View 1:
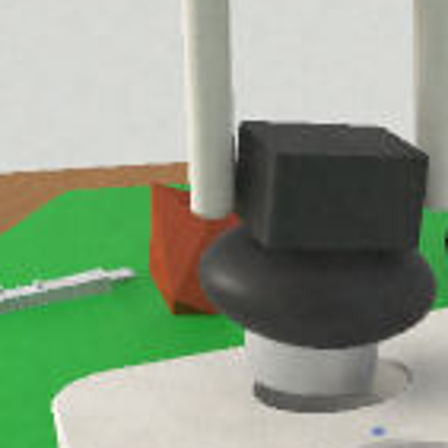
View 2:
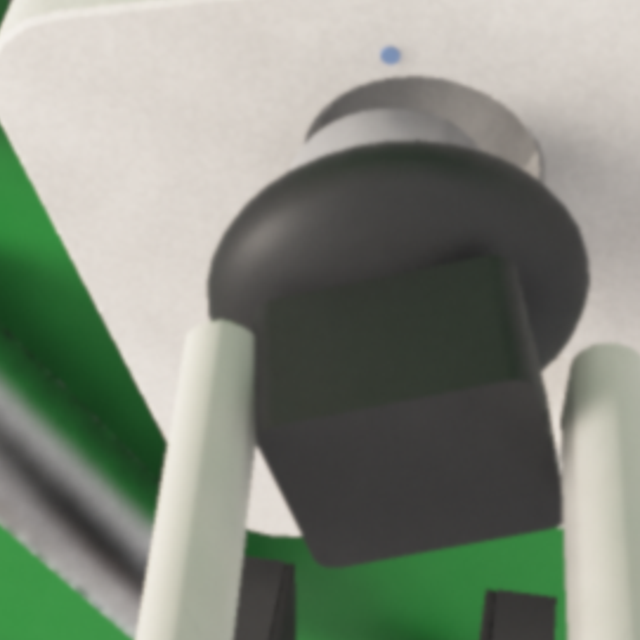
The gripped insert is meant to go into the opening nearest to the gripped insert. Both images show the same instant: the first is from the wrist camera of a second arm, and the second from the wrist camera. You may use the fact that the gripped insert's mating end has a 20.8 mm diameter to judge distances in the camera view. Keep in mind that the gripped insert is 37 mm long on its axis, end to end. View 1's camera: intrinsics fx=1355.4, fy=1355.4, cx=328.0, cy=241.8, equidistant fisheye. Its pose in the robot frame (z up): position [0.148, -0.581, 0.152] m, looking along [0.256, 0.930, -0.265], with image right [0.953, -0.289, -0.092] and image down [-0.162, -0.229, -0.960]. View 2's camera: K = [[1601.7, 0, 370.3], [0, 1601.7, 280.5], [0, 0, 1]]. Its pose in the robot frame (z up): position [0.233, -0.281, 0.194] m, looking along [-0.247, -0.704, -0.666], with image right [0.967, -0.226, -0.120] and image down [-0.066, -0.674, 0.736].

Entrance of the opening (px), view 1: [332, 381]
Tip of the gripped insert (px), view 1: [308, 372]
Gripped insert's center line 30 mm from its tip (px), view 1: [327, 184]
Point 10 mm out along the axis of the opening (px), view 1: [326, 321]
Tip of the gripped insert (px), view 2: [386, 179]
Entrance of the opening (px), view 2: [423, 169]
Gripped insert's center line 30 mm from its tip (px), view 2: [411, 415]
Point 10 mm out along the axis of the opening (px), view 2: [413, 239]
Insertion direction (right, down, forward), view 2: [0.12, -0.74, 0.67]
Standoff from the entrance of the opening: 2.0 mm
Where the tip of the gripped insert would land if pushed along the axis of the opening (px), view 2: [389, 166]
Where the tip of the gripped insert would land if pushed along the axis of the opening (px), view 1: [310, 384]
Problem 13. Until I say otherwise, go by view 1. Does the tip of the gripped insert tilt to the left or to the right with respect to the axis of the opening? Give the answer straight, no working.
Left
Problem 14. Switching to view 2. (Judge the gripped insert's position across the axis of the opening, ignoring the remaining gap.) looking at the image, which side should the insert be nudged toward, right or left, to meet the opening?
right
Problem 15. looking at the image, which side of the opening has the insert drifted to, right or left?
left
